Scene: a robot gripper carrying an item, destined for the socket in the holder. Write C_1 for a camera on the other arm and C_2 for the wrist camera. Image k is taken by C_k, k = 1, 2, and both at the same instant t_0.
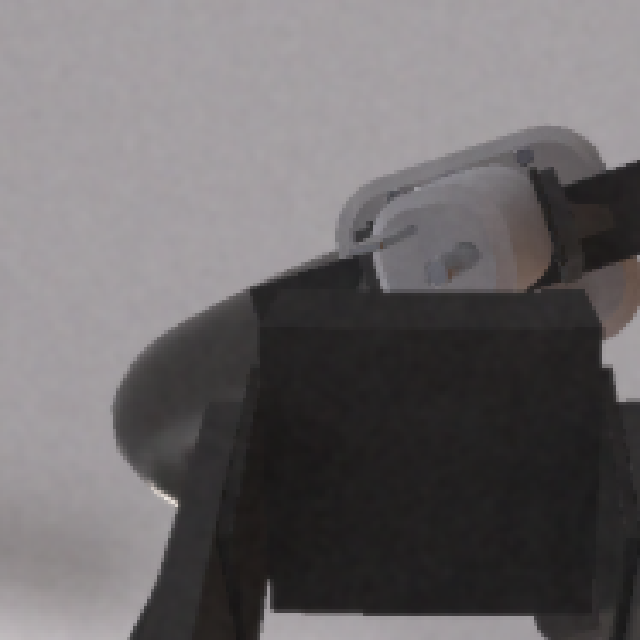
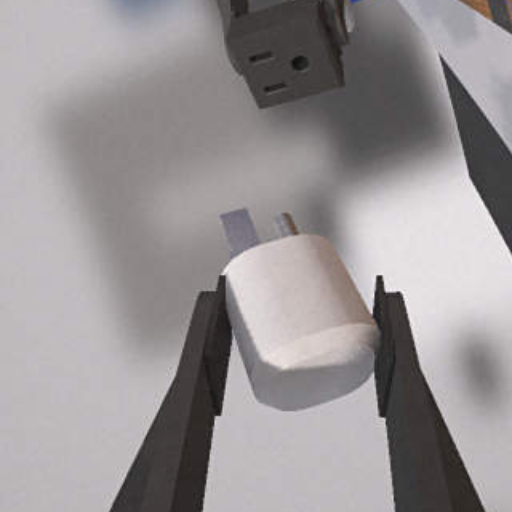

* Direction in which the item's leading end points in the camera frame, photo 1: [-0.35, 0.07, -0.94]
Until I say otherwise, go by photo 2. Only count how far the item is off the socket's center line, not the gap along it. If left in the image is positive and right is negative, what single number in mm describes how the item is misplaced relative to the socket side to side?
+4 mm
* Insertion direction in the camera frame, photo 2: [0.01, -0.65, 0.76]
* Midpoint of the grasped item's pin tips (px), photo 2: (258, 225)
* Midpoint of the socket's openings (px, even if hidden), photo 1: (418, 416)
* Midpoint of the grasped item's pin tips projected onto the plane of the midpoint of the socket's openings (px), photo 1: (380, 414)
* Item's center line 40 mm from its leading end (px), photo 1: (483, 233)
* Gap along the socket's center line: 65 mm
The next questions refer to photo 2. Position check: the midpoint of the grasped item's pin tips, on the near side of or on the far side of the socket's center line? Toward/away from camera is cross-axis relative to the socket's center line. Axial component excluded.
Far side
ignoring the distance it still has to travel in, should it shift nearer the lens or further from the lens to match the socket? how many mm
nearer the lens, 2 mm
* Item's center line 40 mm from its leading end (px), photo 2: (316, 363)
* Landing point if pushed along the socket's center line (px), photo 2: (271, 72)
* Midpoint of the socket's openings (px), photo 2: (283, 69)
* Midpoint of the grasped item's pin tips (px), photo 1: (403, 280)
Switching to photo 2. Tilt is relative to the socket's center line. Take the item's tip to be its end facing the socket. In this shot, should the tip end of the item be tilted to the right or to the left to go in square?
It should be tilted to the right.
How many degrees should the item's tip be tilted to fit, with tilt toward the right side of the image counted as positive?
19°
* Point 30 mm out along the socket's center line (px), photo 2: (279, 127)
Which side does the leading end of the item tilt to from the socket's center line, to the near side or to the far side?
Far side
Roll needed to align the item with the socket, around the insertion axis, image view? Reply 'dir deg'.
ccw 16
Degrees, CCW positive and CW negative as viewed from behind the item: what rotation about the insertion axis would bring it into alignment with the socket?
16°
